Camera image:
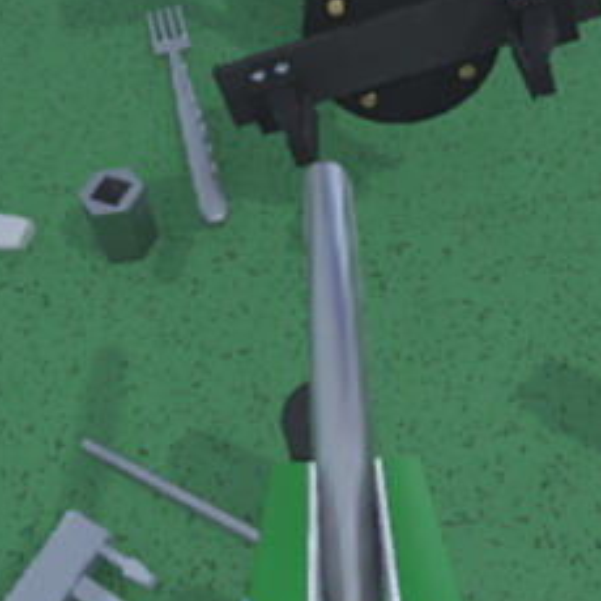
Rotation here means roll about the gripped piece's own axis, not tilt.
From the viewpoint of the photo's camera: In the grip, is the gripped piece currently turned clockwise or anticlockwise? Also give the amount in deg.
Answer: 15 degrees anticlockwise
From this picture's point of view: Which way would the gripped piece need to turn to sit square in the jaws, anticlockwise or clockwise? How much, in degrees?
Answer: 15 degrees clockwise
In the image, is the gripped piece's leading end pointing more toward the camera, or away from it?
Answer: away
